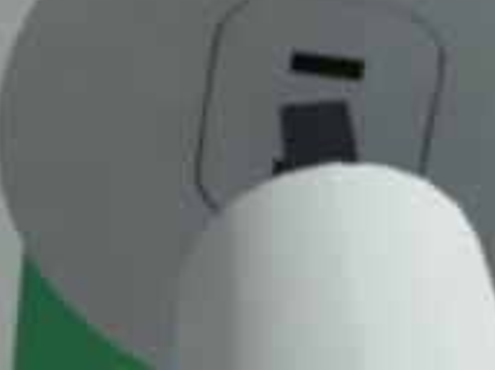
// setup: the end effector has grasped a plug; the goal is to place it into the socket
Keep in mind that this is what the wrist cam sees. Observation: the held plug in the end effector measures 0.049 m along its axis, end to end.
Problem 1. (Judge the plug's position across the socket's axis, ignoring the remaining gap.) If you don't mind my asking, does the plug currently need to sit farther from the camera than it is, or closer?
closer
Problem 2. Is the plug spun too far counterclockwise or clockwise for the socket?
Counterclockwise
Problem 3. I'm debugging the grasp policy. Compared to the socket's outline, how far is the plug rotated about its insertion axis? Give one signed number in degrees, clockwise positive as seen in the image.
-9°
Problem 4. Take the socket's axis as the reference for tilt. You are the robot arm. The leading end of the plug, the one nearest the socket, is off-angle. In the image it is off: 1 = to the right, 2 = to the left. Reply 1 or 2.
2
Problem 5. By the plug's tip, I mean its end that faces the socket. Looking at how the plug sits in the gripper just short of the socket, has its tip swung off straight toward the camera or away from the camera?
Its tip has swung 2° away from the camera.
